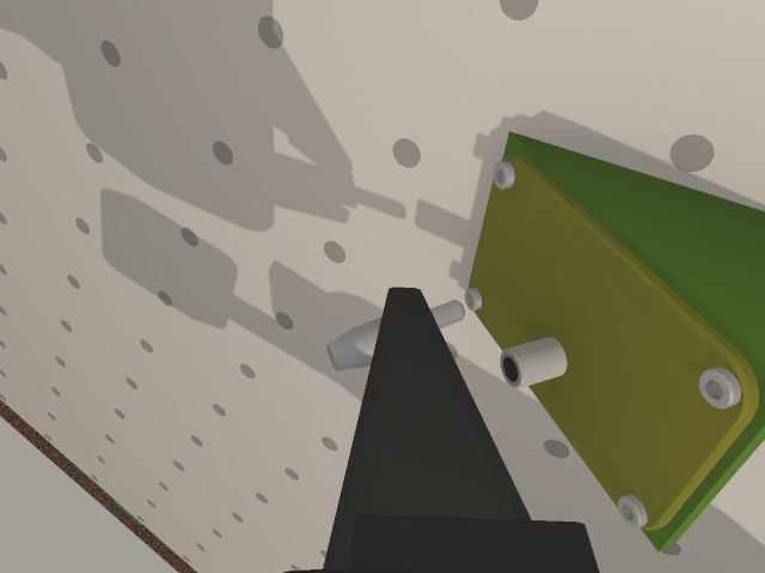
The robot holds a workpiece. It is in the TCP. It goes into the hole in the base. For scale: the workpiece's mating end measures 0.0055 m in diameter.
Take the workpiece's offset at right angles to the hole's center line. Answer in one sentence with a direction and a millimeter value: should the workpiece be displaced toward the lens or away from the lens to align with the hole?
It should be displaced 12.9 mm toward the lens.

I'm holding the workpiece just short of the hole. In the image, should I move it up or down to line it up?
down

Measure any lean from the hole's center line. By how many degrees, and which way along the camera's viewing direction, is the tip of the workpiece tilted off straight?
4.6° toward the camera

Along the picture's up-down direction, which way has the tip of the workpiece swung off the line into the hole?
Upward
